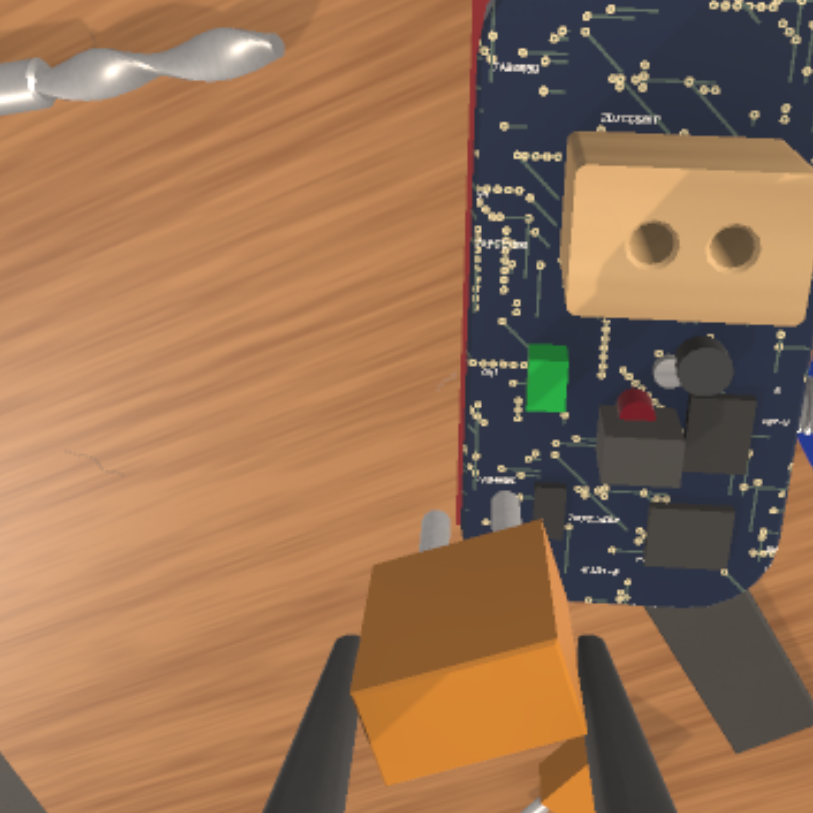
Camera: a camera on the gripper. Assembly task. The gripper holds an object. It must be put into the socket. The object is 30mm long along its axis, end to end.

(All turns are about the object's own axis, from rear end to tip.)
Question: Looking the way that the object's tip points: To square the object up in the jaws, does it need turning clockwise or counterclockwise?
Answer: Clockwise
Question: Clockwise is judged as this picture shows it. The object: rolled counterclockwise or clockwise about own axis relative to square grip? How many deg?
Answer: Counterclockwise, 17 degrees
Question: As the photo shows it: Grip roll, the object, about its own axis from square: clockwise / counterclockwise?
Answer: Counterclockwise
